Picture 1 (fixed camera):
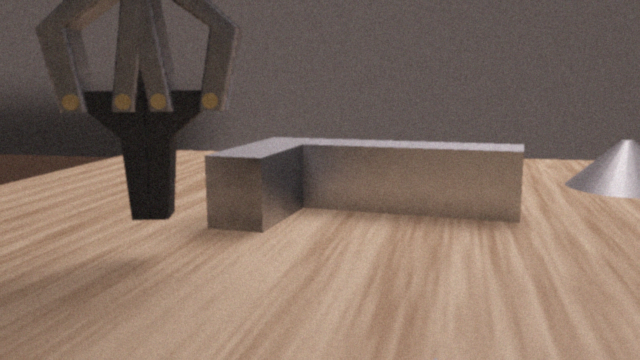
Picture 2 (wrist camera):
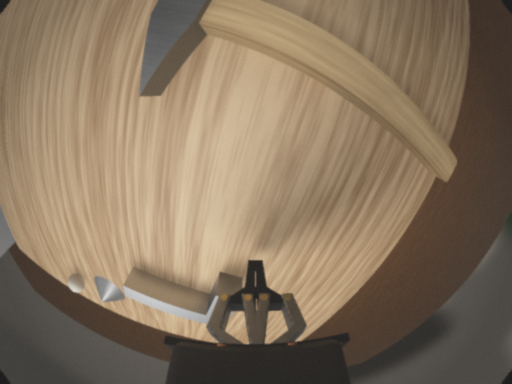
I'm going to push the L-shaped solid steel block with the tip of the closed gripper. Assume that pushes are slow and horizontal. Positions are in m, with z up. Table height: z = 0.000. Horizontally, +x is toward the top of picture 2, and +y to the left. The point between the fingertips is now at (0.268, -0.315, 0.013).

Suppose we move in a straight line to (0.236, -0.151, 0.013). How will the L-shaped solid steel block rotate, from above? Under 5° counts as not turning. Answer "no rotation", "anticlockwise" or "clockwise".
no rotation
